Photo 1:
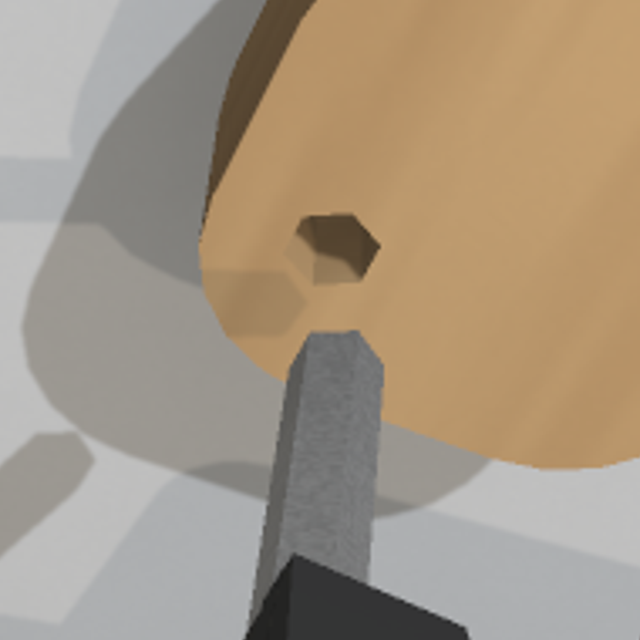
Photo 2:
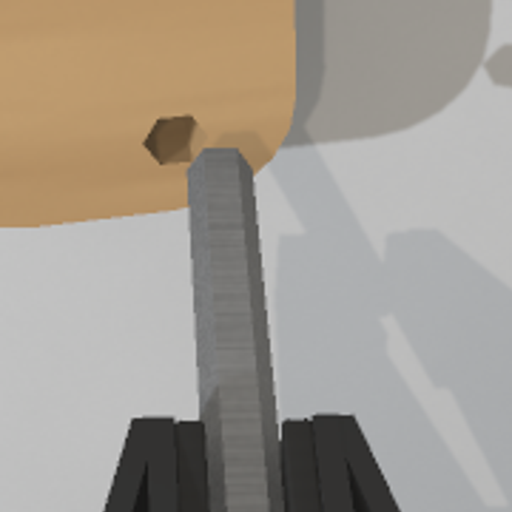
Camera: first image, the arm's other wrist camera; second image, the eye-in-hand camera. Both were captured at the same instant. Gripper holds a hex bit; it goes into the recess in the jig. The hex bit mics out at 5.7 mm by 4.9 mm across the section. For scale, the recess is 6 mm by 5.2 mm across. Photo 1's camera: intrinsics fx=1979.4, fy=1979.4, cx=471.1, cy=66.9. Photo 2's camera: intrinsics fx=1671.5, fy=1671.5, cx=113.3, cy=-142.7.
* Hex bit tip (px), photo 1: x=337, y=364
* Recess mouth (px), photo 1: x=332, y=249
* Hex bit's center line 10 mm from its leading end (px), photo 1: x=325, y=461
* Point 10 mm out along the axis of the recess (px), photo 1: x=326, y=353
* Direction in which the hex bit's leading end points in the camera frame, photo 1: [0.00, -0.39, 0.92]
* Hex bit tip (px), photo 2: x=219, y=166
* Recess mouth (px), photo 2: x=175, y=140
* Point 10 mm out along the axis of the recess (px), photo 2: x=191, y=212
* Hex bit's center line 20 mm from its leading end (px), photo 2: x=233, y=350
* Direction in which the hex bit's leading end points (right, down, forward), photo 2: [0.00, -0.55, 0.84]
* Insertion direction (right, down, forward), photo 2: [-0.10, -0.47, 0.88]
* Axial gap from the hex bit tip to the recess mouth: 6.7 mm
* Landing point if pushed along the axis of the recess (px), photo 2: x=207, y=119
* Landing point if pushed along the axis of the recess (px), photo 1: x=340, y=295

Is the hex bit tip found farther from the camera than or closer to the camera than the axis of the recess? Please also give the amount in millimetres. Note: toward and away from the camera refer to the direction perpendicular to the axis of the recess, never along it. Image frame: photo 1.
3.5 mm farther

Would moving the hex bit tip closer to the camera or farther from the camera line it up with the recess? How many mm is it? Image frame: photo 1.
3.5 mm closer

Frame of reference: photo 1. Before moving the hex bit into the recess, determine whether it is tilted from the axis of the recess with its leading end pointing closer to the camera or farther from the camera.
Farther

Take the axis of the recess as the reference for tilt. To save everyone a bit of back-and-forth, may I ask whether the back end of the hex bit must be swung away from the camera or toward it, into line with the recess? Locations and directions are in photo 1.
Away

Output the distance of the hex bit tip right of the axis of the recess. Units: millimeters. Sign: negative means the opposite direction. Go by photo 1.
0.7

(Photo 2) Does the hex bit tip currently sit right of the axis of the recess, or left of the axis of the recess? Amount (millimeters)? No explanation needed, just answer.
3.2 mm right

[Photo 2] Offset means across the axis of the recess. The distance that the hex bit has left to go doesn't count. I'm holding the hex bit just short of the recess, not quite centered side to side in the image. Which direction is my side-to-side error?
Rightward.
